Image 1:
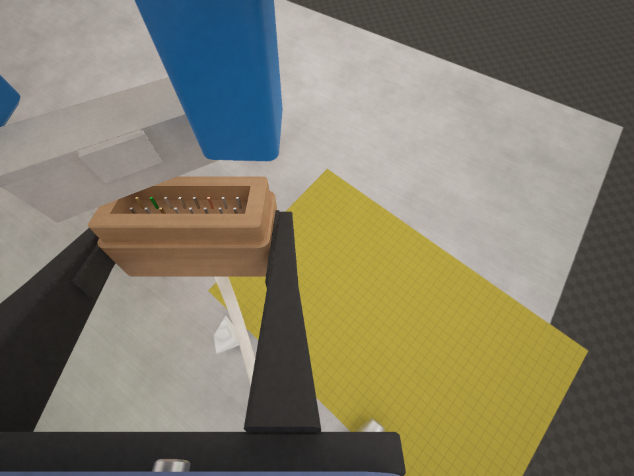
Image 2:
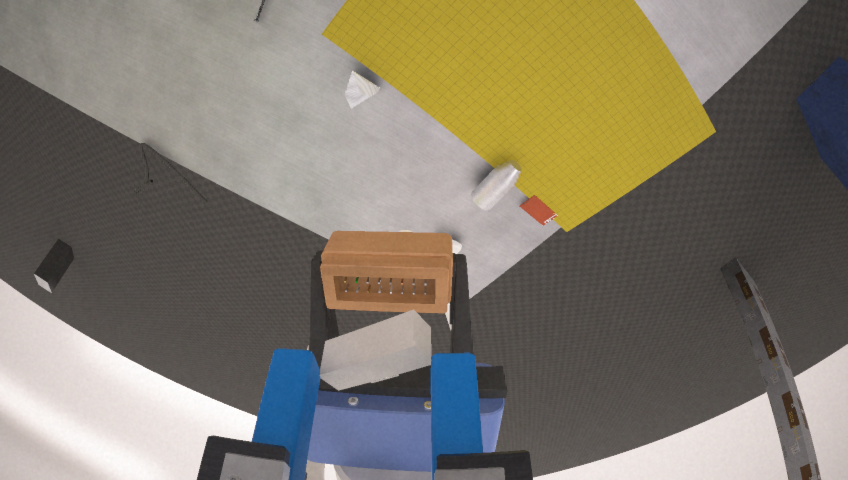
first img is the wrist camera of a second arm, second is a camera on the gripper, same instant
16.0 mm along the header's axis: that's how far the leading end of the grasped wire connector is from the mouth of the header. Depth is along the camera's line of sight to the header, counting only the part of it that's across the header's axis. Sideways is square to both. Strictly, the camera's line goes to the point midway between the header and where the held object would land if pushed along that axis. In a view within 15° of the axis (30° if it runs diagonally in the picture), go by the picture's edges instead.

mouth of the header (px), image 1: (183, 199)
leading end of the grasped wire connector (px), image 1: (142, 170)
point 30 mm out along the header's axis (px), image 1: (128, 92)
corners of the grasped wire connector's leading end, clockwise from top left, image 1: (49, 184), (211, 127), (228, 157), (58, 223)
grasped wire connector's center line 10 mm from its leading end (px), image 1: (116, 137)
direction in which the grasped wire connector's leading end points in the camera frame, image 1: [-0.04, 0.44, 0.90]
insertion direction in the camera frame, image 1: [0.00, 0.61, 0.79]
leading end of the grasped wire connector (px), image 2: (376, 334)
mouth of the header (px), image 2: (384, 290)
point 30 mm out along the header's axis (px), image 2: (372, 348)
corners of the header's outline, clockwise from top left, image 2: (333, 275), (435, 279), (435, 304), (336, 300)
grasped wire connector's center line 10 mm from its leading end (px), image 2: (373, 358)
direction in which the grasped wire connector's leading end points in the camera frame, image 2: [0.00, -0.65, 0.76]
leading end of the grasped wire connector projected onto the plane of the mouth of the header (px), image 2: (381, 305)
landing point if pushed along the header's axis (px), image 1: (170, 217)
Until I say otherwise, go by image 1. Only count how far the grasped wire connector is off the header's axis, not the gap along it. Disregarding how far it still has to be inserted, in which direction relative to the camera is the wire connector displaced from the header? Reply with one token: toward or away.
toward
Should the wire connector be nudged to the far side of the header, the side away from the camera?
Yes
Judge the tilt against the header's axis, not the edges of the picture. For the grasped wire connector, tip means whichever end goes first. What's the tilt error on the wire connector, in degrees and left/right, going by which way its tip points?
4.7° right
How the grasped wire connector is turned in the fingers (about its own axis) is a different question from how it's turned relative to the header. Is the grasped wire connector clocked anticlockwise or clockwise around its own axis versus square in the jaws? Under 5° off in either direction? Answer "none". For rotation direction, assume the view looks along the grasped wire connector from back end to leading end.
anticlockwise
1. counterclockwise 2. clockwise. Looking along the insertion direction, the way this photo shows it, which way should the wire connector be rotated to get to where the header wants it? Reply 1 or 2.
2
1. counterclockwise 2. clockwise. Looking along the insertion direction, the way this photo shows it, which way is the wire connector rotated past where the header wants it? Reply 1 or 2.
1
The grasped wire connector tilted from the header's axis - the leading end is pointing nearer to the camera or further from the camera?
further
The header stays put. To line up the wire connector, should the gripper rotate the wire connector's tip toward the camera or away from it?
Rotate the tip 10.9° toward the camera.
